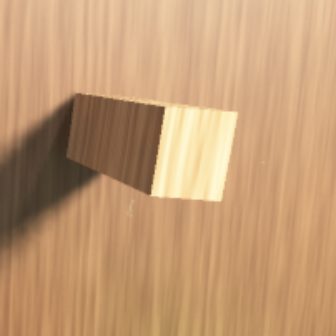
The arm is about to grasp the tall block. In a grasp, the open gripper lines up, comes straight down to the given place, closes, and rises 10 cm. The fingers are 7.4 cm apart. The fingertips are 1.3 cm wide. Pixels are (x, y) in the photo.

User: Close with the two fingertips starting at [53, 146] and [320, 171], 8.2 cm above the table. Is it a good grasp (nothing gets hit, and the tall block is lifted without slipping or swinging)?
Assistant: Yes
